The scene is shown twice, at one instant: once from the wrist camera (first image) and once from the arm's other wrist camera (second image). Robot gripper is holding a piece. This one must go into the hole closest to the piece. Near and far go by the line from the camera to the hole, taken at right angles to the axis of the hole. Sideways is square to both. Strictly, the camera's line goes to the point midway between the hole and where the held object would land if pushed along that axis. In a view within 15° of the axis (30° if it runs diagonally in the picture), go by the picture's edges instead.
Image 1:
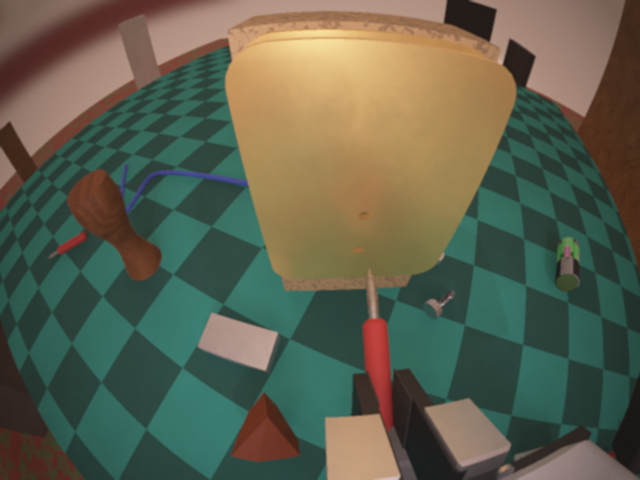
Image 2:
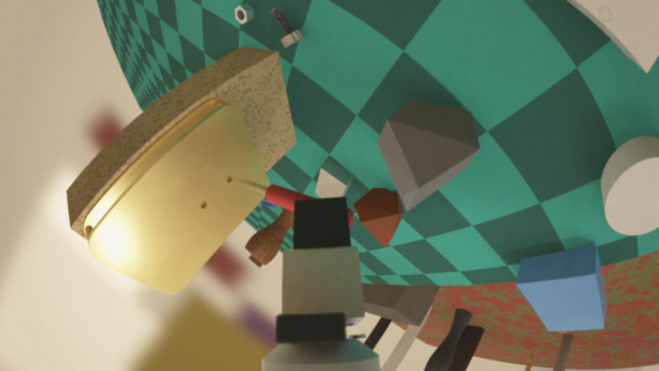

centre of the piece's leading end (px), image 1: (369, 268)
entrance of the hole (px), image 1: (358, 250)
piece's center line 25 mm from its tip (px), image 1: (374, 325)
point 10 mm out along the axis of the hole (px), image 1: (360, 269)
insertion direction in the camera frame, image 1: [-0.02, -0.80, 0.60]
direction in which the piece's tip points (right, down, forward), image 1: [-0.04, -0.91, 0.42]
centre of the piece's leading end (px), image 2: (237, 180)
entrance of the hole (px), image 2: (229, 179)
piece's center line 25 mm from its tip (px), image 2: (272, 193)
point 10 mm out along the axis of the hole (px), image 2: (239, 186)
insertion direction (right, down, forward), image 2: [-0.82, -0.44, 0.38]
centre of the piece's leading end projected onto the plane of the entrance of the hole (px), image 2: (228, 174)
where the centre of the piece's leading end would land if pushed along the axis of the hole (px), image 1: (366, 250)
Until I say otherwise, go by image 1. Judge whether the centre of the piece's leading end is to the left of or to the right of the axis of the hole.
right
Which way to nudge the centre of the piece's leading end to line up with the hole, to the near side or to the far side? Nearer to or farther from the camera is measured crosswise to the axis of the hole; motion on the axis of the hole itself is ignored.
near side
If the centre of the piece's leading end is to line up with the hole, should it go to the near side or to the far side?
near side
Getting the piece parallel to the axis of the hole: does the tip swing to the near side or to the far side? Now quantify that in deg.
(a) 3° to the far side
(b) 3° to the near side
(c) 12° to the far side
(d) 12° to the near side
c
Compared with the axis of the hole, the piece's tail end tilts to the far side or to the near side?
far side
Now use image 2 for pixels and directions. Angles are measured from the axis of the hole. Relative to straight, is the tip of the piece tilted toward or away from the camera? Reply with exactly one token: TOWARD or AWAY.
TOWARD
